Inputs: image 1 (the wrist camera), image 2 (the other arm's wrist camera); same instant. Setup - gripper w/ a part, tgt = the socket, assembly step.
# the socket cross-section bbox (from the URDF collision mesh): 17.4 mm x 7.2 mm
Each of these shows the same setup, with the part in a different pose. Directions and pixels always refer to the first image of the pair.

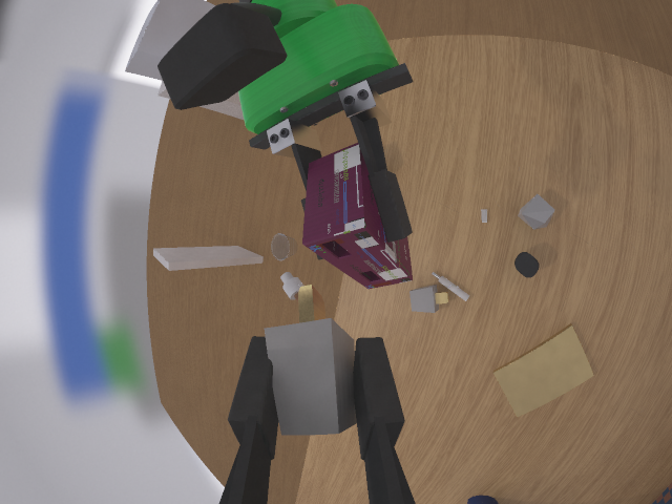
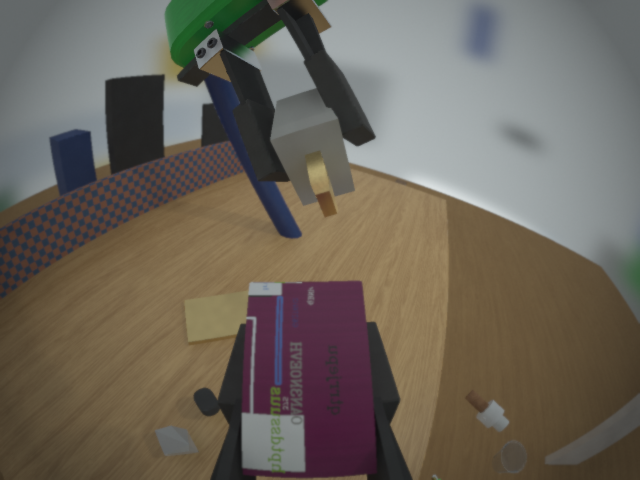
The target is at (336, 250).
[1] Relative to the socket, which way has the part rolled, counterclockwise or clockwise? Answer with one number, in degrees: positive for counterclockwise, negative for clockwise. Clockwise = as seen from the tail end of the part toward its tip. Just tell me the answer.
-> -16
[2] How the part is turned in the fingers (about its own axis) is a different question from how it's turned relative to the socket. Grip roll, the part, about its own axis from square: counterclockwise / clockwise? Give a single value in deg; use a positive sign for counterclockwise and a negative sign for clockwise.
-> 18
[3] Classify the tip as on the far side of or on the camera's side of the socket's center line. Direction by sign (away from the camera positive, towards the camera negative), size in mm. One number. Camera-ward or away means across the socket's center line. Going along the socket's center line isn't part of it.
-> -12.6
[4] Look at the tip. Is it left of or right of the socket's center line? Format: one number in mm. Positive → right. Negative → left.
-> -10.9
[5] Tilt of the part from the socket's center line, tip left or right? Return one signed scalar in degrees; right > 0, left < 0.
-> -6
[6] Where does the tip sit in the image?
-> (311, 291)
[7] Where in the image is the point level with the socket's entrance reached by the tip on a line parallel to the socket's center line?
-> (313, 237)

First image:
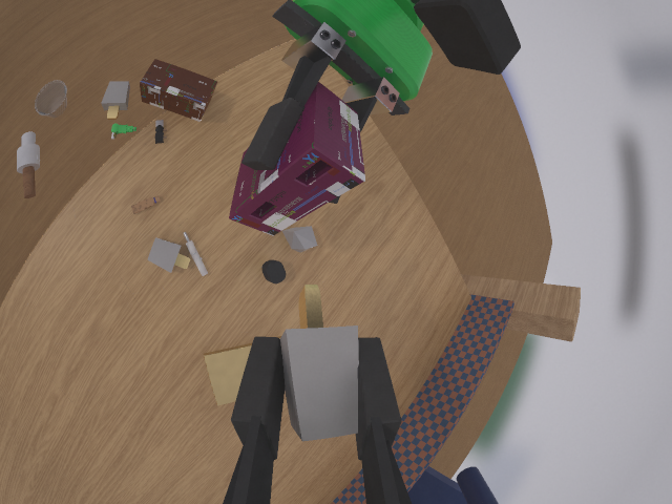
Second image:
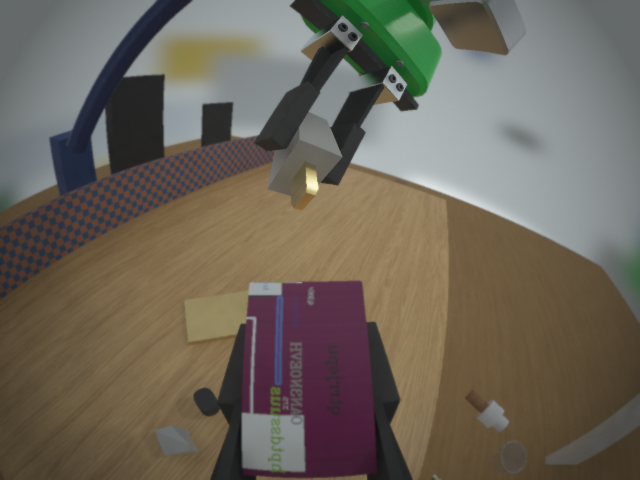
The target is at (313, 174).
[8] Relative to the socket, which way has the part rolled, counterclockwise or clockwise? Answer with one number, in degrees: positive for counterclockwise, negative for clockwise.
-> 30
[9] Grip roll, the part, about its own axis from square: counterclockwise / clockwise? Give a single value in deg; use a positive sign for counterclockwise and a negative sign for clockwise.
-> -13
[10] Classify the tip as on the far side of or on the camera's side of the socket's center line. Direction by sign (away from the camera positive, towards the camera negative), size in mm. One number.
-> 10.8
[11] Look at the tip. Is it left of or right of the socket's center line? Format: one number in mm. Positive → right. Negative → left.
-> -1.2
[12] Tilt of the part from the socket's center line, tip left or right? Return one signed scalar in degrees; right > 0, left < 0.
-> -5
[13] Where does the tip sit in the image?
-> (308, 289)
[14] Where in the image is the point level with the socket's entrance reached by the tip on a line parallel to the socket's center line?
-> (310, 188)
